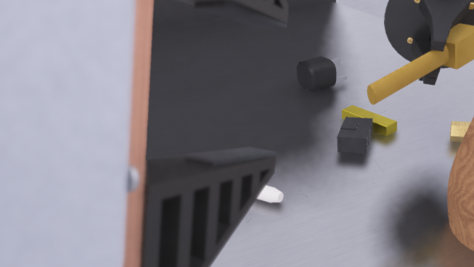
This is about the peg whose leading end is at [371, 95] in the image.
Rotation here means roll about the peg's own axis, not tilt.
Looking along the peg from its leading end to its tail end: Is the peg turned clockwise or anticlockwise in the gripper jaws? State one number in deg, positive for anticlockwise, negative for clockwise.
16
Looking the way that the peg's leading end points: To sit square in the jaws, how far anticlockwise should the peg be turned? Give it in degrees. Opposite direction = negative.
16
